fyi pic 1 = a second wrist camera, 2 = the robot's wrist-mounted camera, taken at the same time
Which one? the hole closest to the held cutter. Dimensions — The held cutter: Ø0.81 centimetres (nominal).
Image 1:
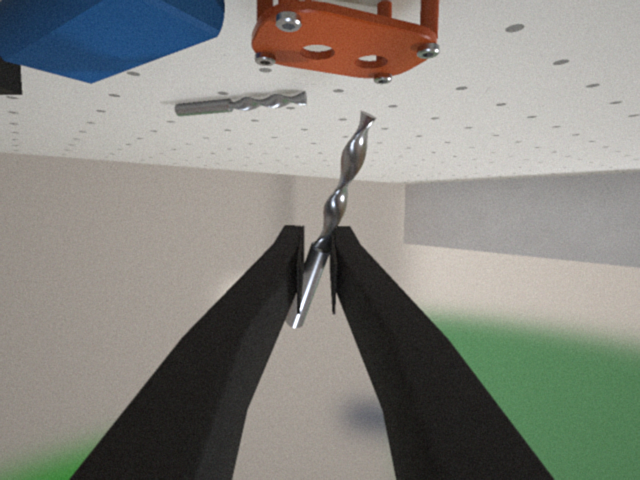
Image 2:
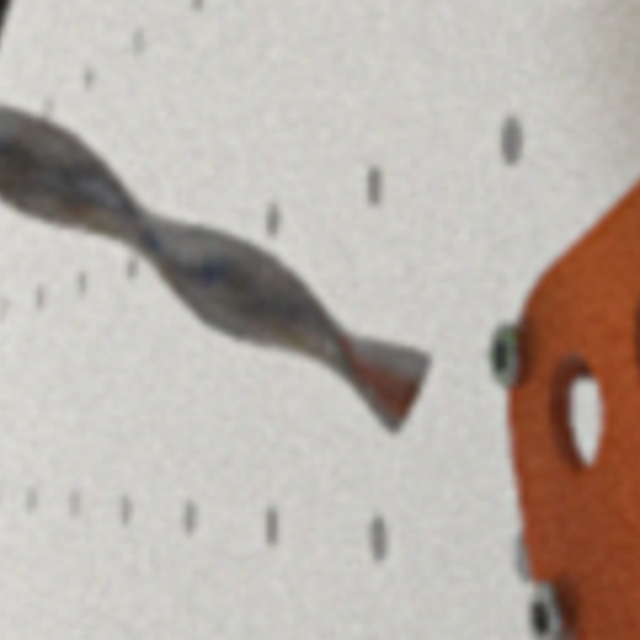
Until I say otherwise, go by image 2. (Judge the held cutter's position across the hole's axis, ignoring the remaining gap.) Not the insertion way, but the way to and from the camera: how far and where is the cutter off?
1.0 mm too far from the camera
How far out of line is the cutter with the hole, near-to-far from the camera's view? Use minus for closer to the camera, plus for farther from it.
+1.0 mm
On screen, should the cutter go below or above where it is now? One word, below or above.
below
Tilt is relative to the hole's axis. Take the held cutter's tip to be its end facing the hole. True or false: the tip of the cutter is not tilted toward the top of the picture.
True
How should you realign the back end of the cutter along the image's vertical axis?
Tilt it down
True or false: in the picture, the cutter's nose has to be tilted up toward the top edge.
True
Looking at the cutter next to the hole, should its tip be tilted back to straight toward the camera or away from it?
Its tip should be tilted back away from the camera.
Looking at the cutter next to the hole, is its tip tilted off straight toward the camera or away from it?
Its tip is tilted off toward the camera.
